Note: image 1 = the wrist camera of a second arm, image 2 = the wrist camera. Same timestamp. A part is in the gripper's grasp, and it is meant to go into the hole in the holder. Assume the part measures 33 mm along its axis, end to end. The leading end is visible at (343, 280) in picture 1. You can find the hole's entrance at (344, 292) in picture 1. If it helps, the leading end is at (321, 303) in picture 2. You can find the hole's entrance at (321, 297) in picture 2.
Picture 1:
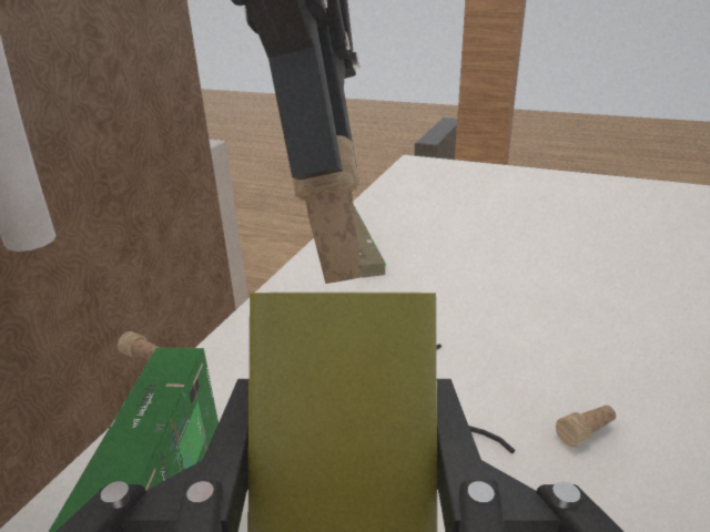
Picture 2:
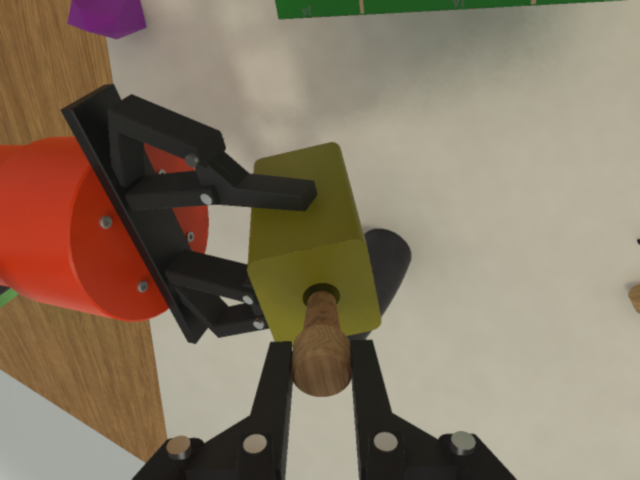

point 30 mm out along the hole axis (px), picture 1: (344, 167)
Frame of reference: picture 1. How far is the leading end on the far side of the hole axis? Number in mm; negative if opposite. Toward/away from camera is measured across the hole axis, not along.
0.0
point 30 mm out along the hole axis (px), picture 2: (330, 373)
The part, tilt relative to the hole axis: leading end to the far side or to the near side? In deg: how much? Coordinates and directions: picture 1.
far side, 3°
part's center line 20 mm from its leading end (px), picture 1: (328, 197)
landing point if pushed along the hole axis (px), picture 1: (343, 292)
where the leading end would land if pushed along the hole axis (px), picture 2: (321, 297)
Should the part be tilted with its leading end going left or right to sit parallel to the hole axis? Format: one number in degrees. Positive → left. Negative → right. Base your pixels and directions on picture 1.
10
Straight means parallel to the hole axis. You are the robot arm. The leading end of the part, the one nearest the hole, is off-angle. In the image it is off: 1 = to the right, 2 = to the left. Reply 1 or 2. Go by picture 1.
1
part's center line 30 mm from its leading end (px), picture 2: (321, 368)
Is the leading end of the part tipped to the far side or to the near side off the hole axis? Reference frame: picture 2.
far side
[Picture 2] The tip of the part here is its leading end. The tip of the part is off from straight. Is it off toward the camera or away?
away
